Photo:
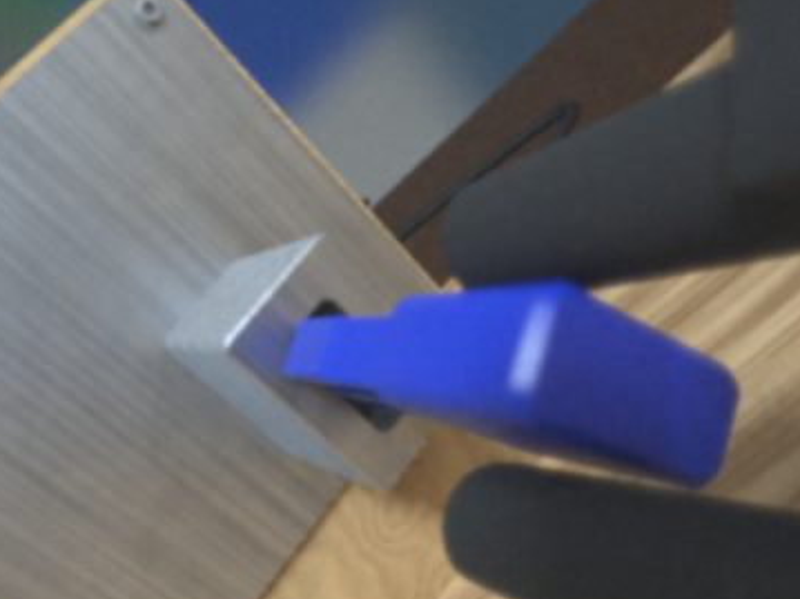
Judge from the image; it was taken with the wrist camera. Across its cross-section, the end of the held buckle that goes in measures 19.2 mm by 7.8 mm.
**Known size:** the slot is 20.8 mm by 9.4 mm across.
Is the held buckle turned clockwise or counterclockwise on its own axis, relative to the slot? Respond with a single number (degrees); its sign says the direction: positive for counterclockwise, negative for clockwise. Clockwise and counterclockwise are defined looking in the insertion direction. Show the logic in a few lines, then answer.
Across its tip, its midline runs from (337, 393) to (354, 340)
Matched to the slot, that would run from (329, 388) to (362, 346)
So it's rolled about 23° counterclockwise
Final answer: 23
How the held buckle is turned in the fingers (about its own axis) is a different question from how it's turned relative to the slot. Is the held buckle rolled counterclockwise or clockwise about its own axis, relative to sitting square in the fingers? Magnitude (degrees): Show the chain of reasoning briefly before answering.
Across its tip, its midline runs from (337, 393) to (354, 340)
Square in the fingers, that would run from (345, 394) to (346, 339)
So it's rolled about 18° clockwise
Final answer: 18° clockwise
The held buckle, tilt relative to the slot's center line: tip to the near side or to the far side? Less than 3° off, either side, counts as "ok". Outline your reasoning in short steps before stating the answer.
Tip at (346, 366)
50 mm back along its center line: (624, 393)
If it were straight, that would be at (624, 393)
The difference has a component of 0.0 px to the far side
At about 9.27 px/mm, that's 0.0 / 9.27 = 0.0 mm
Its tail end leans asin(0.0 / 50) = 0° that way
Final answer: ok
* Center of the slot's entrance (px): (357, 367)
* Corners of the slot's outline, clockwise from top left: (327, 293), (422, 389), (385, 438), (284, 343)
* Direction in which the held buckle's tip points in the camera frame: [-0.47, -0.06, 0.88]
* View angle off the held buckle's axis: 26°
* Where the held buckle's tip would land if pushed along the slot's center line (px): (342, 366)
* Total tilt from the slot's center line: 0°
